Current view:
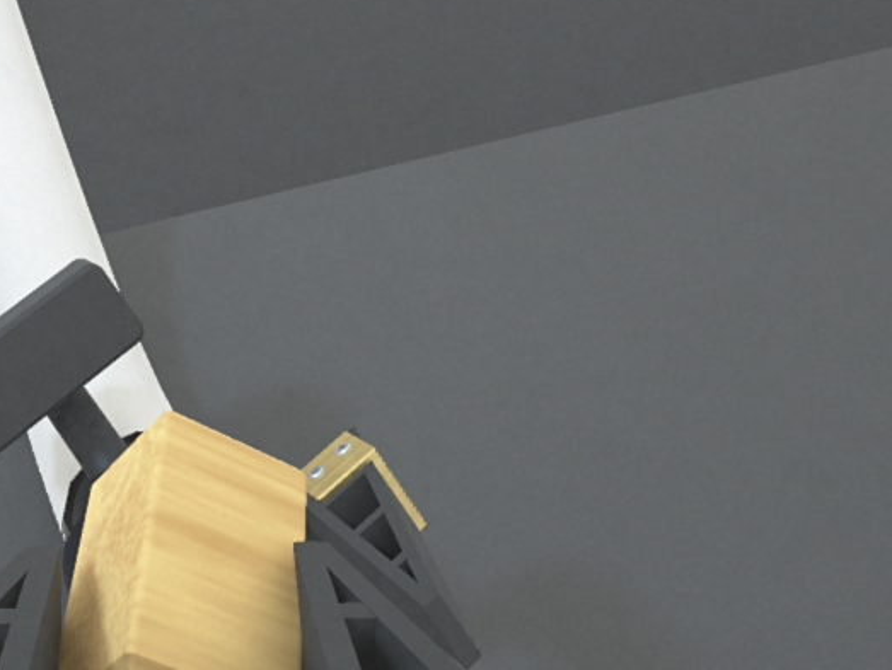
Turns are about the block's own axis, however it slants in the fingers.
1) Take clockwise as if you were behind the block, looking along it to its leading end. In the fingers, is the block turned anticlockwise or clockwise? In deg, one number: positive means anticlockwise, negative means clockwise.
-30

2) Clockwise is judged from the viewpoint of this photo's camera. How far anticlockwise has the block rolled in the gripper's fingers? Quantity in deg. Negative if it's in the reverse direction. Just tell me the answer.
-30
